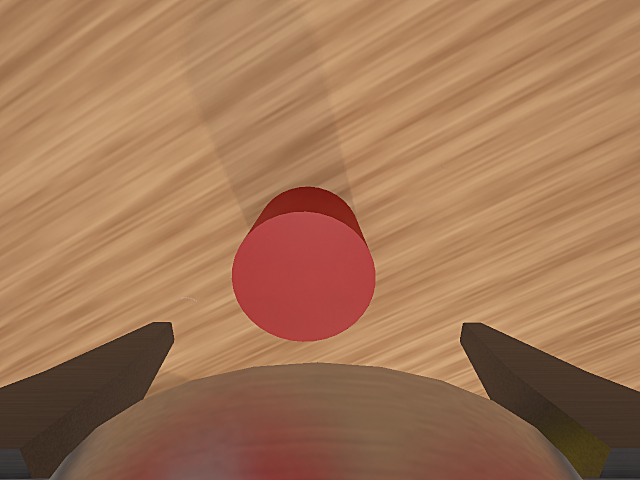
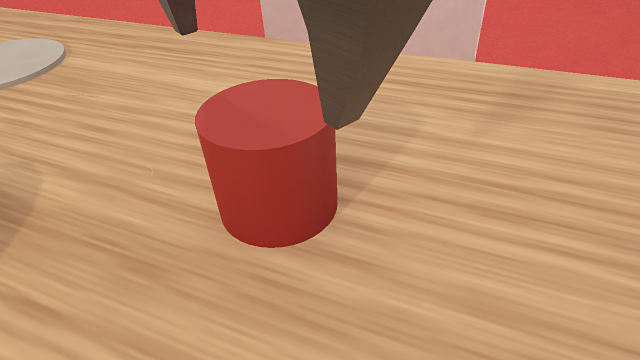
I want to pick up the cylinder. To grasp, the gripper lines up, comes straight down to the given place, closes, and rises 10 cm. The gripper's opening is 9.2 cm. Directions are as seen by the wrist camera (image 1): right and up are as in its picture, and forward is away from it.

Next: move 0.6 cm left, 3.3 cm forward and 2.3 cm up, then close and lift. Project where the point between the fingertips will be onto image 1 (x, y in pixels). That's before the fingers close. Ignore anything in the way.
[302, 254]

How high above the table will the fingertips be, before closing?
3.1 cm

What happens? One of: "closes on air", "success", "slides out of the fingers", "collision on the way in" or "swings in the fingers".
success

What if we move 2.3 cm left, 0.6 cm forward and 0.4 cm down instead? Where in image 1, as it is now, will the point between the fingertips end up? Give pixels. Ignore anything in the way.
[248, 338]

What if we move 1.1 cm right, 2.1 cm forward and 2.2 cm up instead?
[346, 258]

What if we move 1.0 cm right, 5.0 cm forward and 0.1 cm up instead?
[338, 299]

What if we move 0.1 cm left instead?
[314, 331]
